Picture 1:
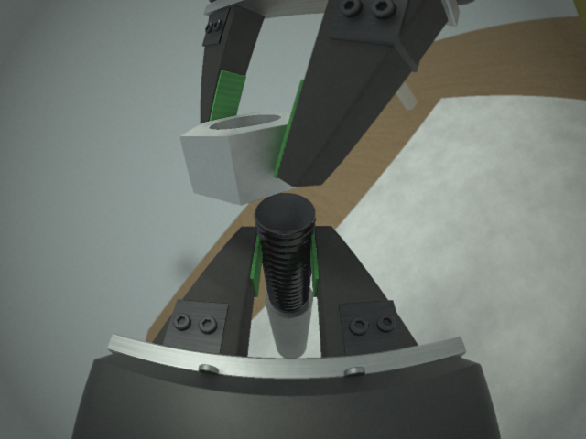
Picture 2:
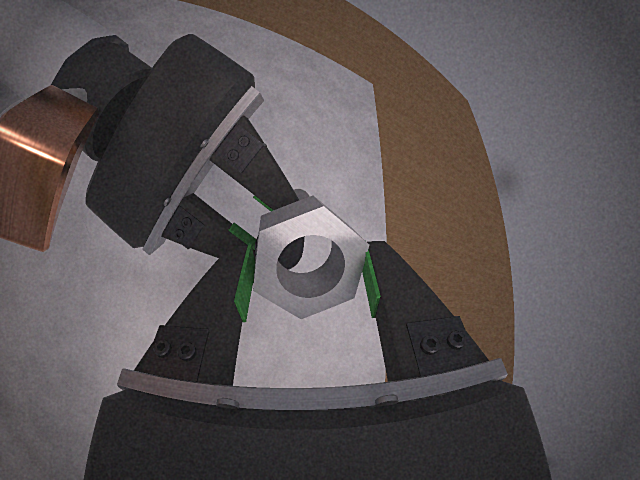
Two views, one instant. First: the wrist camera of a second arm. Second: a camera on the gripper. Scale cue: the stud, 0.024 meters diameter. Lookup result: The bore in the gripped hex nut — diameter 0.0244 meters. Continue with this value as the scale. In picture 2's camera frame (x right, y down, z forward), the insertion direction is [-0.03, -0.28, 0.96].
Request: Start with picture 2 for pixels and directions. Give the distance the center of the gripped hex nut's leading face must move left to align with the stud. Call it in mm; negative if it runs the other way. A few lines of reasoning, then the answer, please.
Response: Leading end at (303, 246), stud at (278, 249)
Gap along the axis ≈ 11.6 mm
Pushed straight on, it lands at (304, 239)
Its miss has a component of 22.4 px right
Scale that way ≈ 2.15 px/mm
Offset = 22.4 / 2.15 = 10.4 mm
So: +10.4

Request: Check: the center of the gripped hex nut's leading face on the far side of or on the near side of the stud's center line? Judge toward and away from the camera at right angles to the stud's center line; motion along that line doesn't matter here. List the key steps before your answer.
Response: Picture 2: leading end at (303, 246), stud at (278, 249)
Picture 1: leading end at (252, 175), stud at (284, 210)
Let g be the gap along the axis, d the offset away from picture 2's camera, and s the offset to the right in picture 2
s ≈ 10.4 mm
In picture 2 it looks -4.8 mm out along the axis: 0.33 g + 0.93 d - 0.12 s = -4.8
In picture 1 it looks 13.2 mm out along the axis: 0.75 g + 0.24 d + 0.61 s = 13.2
Solving: g = 11.7 mm, d = -8.0 mm
So: Near side

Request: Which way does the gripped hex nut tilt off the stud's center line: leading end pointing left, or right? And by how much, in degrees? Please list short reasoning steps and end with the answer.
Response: Leading end at (303, 246)
20 mm back along its center line: (311, 267)
If it were straight, that would be at (301, 264)
The difference has a component of 10.4 px right
At about 2.87 px/mm, that's 10.4 / 2.87 = 3.6 mm
Its back end leans asin(3.6 / 20) = 10° that way, so its leading end points left
So: Left, 10°
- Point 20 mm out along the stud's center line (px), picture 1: (282, 163)
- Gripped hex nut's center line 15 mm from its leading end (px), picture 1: (246, 136)
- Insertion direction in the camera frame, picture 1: [0.01, 0.73, 0.69]
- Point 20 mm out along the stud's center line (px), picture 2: (272, 265)
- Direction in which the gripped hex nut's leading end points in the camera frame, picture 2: [-0.19, -0.34, 0.92]
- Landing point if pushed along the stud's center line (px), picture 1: (255, 200)

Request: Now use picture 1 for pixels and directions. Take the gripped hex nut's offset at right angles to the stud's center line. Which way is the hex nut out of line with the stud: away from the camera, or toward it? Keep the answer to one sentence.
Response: It is out of line away from the camera.

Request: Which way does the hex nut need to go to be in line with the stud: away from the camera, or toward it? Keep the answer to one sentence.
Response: It needs to go toward the camera.
